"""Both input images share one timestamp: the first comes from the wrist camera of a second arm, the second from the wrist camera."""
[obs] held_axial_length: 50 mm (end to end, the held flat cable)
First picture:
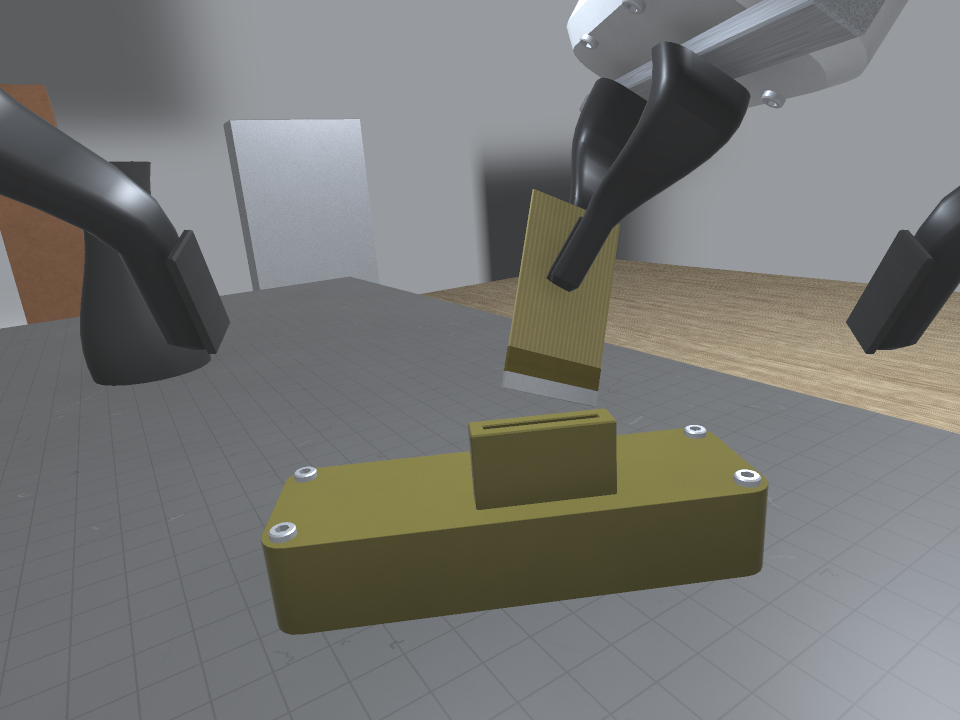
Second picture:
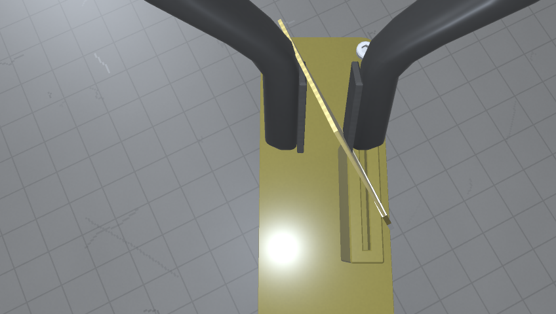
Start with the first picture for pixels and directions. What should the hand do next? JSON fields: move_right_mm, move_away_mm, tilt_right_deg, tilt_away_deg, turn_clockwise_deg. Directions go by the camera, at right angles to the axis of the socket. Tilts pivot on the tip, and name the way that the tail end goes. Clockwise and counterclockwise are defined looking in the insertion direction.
{"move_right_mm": -2.7, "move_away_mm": -0.7, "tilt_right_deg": -11, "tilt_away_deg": -25, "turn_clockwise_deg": 23}

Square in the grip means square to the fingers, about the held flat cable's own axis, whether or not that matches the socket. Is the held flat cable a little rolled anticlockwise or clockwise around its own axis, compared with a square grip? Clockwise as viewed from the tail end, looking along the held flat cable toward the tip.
anticlockwise
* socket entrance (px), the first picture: x=540, y=421
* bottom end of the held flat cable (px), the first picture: x=550, y=397
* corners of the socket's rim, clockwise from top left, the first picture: x=482, y=425, x=596, y=413, x=598, y=416, x=483, y=429
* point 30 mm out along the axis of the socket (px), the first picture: x=535, y=303
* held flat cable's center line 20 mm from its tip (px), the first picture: x=561, y=319
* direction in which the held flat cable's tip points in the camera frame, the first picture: [-0.16, 0.98, -0.13]
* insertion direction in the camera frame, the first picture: [0.07, 0.96, 0.28]
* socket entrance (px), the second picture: x=365, y=195
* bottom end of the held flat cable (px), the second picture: x=368, y=182
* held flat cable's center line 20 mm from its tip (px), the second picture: x=348, y=148
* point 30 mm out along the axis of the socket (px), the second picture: x=391, y=179
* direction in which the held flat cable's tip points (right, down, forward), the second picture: [0.37, 0.44, 0.82]
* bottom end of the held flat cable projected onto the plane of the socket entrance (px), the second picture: x=363, y=185
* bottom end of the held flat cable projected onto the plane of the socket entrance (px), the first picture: x=551, y=419
